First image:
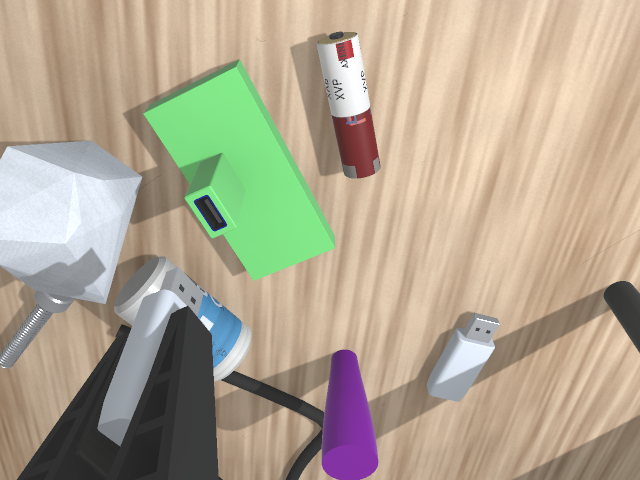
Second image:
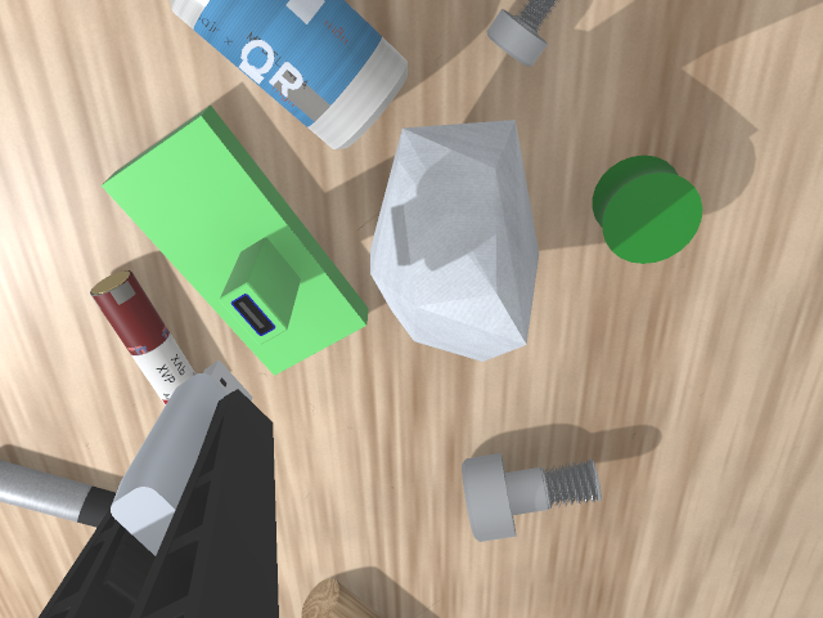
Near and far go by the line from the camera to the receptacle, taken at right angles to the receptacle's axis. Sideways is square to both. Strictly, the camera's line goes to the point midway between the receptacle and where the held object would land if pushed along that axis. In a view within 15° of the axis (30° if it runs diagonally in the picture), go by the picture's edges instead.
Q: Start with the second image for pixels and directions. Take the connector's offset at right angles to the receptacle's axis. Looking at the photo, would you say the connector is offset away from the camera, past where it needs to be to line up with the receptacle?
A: No
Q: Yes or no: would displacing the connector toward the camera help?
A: No
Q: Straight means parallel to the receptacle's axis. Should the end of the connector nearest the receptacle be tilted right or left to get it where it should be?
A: left
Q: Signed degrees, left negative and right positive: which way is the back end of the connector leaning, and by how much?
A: -3°
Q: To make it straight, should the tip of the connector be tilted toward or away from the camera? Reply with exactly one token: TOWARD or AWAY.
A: TOWARD
